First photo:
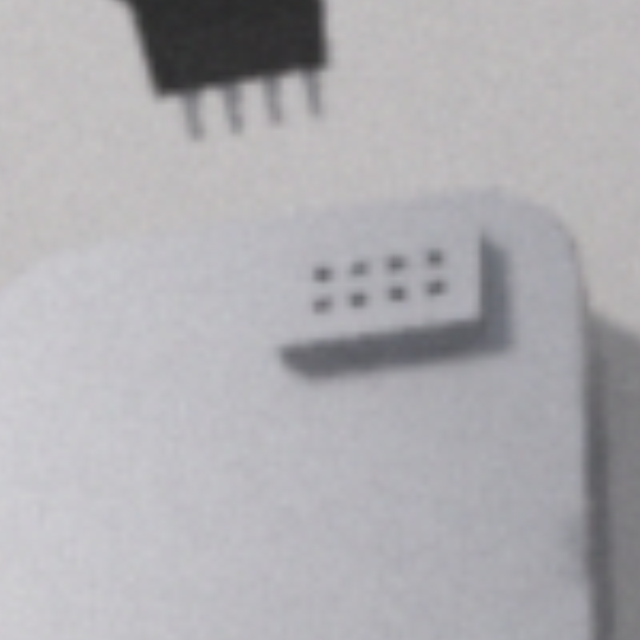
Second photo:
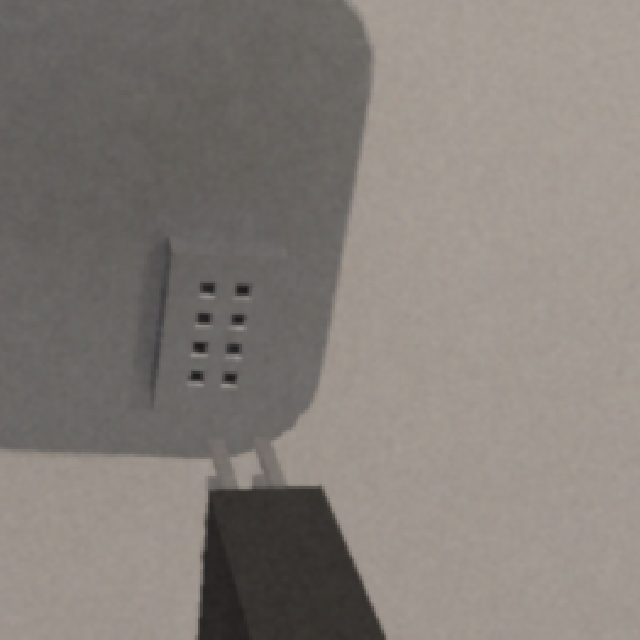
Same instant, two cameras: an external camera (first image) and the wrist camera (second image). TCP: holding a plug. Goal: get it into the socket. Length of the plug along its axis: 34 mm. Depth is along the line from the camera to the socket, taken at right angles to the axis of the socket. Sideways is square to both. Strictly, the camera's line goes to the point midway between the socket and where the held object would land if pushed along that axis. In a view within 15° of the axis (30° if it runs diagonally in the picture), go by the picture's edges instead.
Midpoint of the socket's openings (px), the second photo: (219, 335)
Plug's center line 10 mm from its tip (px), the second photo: (265, 600)
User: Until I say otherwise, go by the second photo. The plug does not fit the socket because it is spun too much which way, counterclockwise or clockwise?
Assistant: counterclockwise
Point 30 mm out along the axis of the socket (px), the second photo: (279, 551)
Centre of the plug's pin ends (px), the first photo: (257, 110)
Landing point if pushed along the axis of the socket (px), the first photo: (321, 326)
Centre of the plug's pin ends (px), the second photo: (234, 499)
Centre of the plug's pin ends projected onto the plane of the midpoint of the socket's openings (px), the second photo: (183, 289)
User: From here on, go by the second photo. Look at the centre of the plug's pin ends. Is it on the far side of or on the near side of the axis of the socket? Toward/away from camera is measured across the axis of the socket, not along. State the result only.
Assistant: Near side
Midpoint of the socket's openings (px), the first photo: (378, 280)
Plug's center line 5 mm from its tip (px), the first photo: (246, 70)
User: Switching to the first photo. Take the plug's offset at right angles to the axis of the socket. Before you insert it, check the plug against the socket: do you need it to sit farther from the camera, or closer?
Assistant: Farther
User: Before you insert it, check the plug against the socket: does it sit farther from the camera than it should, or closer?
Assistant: Closer
